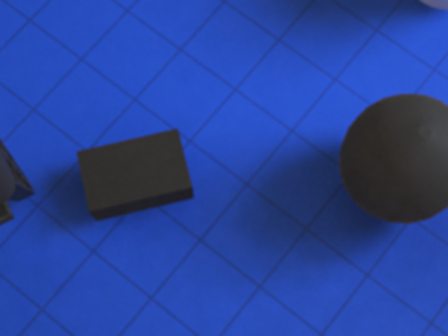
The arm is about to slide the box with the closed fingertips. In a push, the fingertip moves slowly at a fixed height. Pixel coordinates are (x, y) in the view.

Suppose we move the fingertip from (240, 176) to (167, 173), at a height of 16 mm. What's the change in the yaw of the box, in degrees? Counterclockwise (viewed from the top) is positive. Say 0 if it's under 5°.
0
